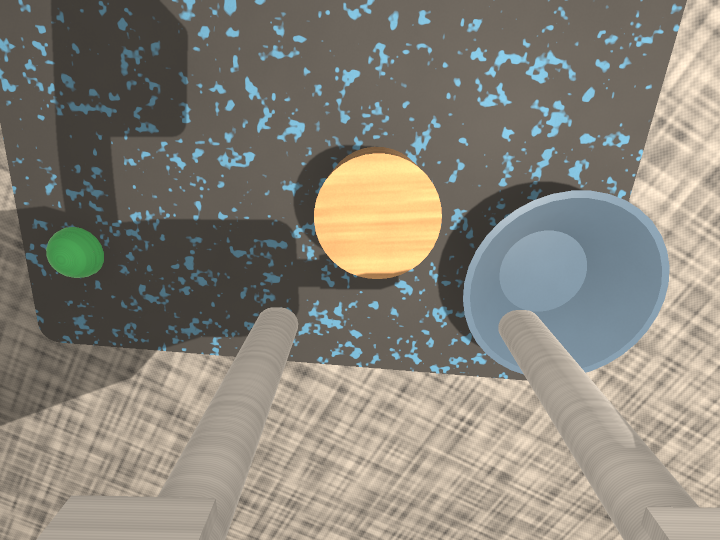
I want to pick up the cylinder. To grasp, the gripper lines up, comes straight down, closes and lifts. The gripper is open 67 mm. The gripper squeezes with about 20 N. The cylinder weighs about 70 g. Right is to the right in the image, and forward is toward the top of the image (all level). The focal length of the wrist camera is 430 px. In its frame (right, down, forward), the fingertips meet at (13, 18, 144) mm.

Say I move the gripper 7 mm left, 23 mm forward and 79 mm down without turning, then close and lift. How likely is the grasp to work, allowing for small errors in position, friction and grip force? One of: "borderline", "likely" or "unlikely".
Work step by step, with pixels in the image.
Open fingertips: (306, 209) and (442, 210)
Their height above the table: 26 mm
Way in: clear.
The fingers overlap it by 20 mm from their tips.
Width at the pads: 56 mm
Once gripped, the pads press on it head-on.
Weight: about 70 g
Center of mass: (376, 209), 0 mm horizontally from the middle of where it's gripped
The pads can hold that.
Answer: likely

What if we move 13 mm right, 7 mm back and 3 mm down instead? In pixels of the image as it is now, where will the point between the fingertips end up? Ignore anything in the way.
(435, 339)

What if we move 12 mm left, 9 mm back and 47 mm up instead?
(360, 446)
